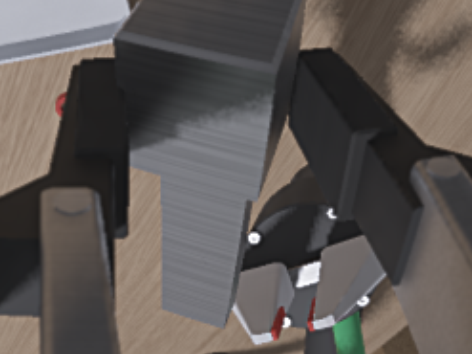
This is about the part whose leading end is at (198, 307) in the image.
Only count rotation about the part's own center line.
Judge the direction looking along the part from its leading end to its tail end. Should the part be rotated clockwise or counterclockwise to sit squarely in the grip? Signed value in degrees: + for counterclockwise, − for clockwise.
-27

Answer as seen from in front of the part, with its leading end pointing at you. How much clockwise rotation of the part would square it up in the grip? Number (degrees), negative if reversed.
27
